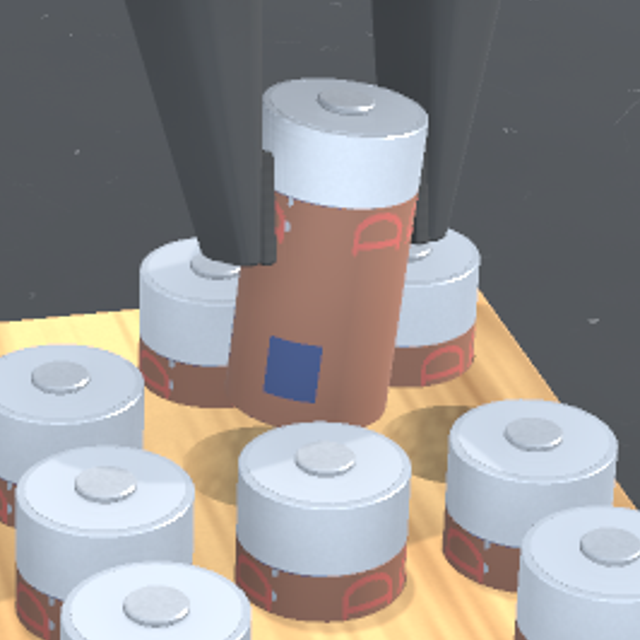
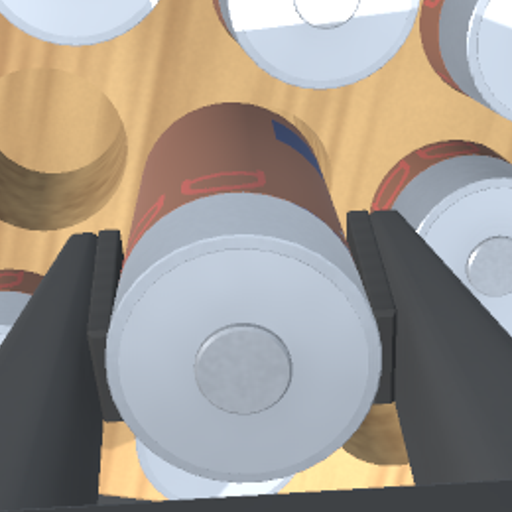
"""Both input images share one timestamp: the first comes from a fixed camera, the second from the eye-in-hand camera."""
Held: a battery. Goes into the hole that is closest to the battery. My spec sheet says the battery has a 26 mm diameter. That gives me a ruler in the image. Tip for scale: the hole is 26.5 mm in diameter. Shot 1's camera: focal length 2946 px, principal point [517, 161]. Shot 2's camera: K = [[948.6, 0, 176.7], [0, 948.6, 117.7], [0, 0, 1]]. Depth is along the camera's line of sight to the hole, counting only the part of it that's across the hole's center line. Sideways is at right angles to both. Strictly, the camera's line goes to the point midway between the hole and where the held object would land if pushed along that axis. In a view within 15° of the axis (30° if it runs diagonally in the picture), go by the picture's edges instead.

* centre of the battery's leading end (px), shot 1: [305, 398]
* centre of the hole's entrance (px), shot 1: [264, 466]
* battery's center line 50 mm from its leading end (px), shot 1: [345, 106]
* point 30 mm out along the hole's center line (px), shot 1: [269, 301]
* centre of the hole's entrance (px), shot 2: [250, 185]
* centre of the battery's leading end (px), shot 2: [231, 188]
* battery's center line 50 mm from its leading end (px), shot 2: [242, 365]
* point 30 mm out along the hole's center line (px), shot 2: [285, 257]
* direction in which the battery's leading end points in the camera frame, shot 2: [0.03, -0.26, 0.97]
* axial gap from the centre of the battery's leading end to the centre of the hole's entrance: 13.5 mm
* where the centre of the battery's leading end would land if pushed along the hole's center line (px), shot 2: [220, 161]
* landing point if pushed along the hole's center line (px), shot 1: [302, 472]
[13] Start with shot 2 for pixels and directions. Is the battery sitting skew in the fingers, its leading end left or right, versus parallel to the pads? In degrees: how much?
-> 0°
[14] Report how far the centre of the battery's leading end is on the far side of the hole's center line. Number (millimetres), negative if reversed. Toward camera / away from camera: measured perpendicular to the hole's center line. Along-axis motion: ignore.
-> -5.7
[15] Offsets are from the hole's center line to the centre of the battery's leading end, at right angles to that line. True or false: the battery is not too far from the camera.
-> True
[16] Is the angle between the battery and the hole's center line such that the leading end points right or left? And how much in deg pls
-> right, 6°
